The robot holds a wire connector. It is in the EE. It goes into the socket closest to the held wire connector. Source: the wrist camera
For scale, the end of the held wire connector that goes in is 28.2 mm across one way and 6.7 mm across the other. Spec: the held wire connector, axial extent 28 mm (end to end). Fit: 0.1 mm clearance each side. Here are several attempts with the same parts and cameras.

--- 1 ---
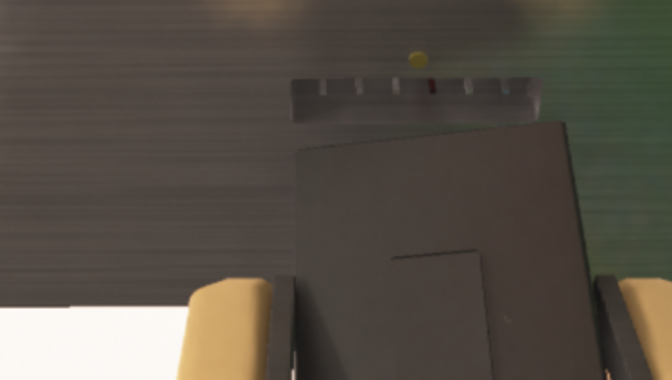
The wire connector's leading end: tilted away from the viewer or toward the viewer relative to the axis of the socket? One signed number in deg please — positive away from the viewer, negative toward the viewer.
-20
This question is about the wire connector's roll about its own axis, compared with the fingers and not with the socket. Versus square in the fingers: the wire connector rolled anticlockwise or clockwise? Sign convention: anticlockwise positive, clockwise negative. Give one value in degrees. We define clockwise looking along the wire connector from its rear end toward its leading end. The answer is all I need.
12
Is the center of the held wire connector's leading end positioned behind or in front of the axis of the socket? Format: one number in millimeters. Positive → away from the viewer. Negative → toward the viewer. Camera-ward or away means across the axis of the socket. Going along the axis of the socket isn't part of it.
-1.9
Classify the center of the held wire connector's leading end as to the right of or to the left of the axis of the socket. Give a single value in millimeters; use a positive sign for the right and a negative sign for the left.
1.1
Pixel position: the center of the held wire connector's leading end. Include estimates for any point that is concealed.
(430, 146)

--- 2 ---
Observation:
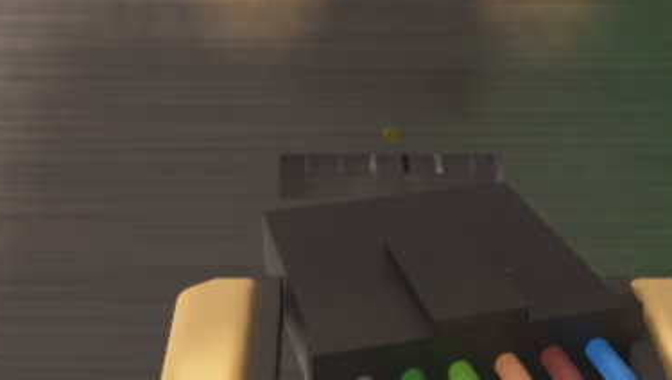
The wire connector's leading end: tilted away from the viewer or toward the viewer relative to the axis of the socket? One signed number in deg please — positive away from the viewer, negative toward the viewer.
10
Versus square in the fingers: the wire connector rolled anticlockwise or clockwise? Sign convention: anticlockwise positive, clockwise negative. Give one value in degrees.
1
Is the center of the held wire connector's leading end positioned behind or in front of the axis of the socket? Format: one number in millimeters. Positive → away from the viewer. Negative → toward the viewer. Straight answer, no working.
-4.6
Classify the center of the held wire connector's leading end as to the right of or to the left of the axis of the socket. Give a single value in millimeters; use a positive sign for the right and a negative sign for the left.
-0.7
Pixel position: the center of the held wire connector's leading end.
(388, 223)

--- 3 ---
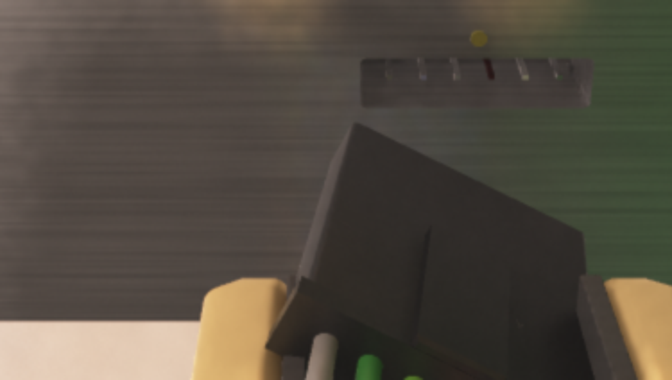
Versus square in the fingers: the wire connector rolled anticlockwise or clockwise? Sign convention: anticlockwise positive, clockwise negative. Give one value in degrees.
-24
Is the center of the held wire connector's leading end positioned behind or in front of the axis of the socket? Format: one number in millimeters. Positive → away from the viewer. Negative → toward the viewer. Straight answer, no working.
4.1
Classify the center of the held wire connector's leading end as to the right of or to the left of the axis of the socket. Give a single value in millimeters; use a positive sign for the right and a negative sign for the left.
-5.0
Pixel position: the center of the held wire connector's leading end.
(456, 197)

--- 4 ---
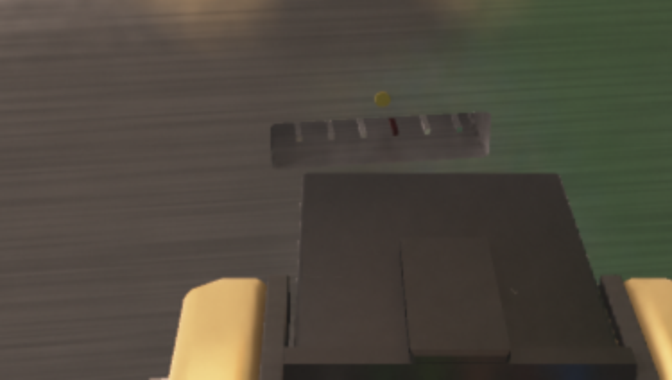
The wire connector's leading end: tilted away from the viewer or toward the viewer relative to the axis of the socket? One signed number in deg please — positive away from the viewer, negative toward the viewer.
2
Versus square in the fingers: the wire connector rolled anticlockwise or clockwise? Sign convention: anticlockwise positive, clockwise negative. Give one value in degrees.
0
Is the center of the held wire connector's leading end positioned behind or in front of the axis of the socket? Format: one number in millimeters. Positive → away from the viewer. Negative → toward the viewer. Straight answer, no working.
-4.1
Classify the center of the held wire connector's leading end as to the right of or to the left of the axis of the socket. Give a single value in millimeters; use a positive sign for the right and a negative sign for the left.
3.7
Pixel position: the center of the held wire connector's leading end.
(430, 197)

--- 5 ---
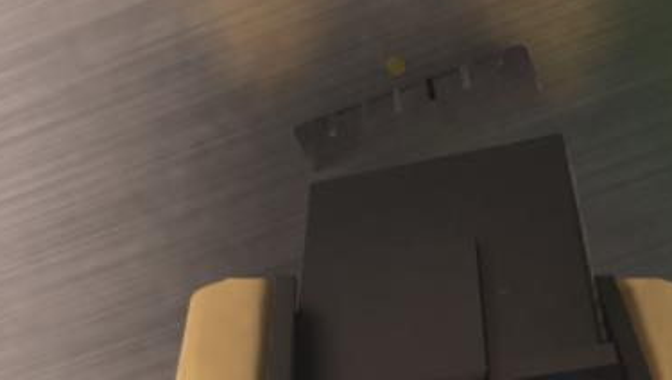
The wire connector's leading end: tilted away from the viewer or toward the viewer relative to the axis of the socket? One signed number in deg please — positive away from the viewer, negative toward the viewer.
-10
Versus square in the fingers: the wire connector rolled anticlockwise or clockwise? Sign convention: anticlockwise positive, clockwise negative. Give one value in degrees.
18
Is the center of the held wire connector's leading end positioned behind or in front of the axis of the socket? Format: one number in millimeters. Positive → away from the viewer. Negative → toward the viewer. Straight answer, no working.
4.0
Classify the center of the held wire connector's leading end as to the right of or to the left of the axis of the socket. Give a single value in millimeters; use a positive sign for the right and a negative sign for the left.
1.5
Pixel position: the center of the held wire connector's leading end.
(439, 178)
